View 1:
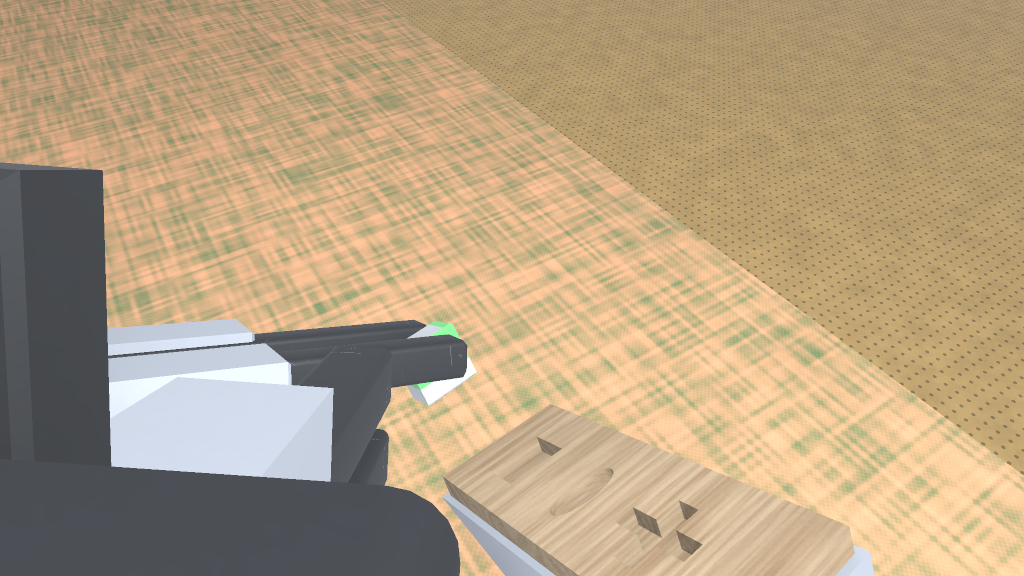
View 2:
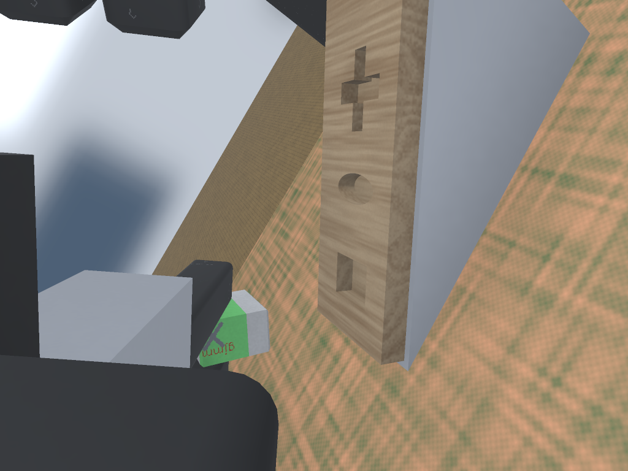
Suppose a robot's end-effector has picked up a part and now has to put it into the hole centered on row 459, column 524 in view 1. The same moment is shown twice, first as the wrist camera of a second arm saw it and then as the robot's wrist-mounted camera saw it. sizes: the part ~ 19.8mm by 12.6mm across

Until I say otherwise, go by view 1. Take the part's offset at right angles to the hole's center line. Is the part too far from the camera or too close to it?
Too close to the camera, by 2 mm.
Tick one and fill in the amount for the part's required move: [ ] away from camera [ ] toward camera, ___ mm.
Away from camera, 2 mm
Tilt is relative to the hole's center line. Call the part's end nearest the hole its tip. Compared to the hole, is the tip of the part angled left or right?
Right.
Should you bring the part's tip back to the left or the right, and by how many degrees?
The left, 5°
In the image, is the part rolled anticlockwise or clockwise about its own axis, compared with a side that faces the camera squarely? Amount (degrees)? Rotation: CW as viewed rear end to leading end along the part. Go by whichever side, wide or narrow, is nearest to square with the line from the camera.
18° anticlockwise
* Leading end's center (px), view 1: (445, 386)
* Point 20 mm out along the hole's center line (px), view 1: (507, 412)
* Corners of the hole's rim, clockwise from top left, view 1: (488, 469), (536, 436), (561, 448), (511, 484)
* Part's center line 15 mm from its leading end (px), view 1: (426, 349)
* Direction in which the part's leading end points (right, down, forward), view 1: [0.40, 0.87, 0.28]
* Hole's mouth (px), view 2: (350, 280)
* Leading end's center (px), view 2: (258, 318)
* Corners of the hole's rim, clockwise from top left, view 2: (337, 251), (366, 266), (364, 311), (336, 291)
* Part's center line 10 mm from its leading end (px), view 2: (225, 325)
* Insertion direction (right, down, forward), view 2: [0.92, -0.05, 0.38]
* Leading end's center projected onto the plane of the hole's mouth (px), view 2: (371, 304)
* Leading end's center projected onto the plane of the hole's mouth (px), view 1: (483, 480)
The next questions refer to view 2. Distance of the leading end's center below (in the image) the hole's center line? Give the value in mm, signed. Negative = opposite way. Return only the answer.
9
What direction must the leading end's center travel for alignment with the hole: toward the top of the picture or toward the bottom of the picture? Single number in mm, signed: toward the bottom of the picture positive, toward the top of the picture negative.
-9
